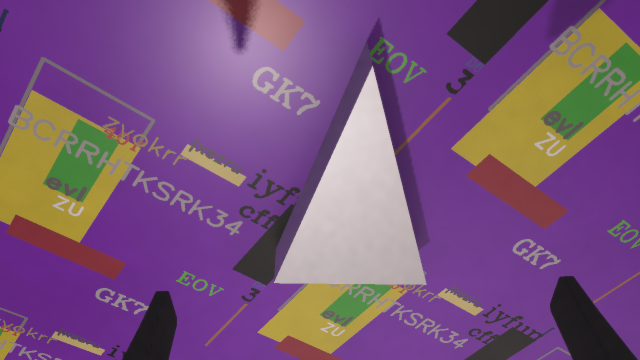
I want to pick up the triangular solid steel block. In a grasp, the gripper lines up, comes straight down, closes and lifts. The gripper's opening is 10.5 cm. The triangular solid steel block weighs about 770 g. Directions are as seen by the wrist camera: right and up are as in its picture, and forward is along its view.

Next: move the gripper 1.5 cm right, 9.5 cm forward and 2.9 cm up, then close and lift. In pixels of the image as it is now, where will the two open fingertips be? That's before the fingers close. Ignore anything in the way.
(264, 191) and (494, 183)

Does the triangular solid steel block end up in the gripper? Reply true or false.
true

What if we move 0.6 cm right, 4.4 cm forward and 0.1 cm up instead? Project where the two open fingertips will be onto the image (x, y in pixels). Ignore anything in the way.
(222, 274) and (515, 263)

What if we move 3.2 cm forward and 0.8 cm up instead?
(199, 259) and (512, 247)

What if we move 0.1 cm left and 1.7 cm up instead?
(170, 245) and (551, 231)

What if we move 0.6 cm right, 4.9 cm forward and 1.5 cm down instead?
(227, 313) and (512, 303)

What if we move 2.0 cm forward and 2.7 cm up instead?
(191, 204) and (525, 191)

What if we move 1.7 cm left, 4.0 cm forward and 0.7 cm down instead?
(156, 296) and (454, 285)

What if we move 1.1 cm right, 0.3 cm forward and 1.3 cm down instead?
(215, 349) and (589, 336)
